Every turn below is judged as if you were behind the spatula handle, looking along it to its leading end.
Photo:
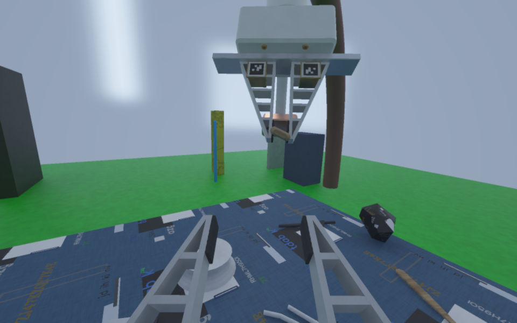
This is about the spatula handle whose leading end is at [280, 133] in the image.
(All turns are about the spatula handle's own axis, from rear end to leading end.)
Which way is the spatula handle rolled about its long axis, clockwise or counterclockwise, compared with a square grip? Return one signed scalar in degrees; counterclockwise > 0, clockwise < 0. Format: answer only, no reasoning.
24

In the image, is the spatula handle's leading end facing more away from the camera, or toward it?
Toward

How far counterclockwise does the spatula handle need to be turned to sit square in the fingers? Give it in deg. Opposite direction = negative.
-24
